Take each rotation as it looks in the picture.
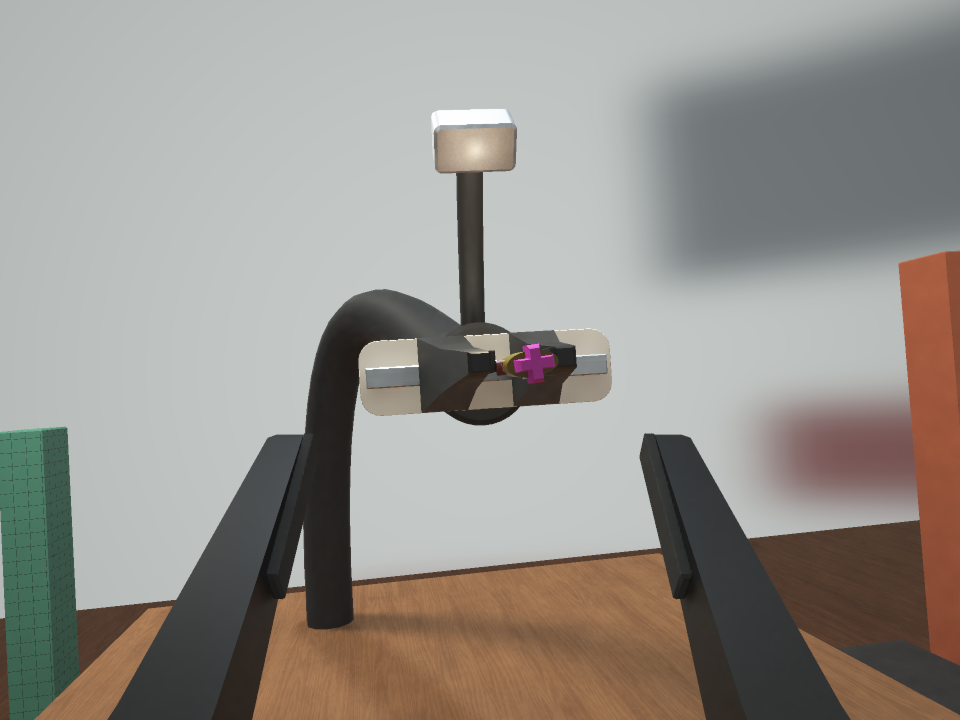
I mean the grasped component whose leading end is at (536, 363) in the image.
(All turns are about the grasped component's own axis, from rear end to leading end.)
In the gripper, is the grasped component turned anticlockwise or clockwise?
Anticlockwise
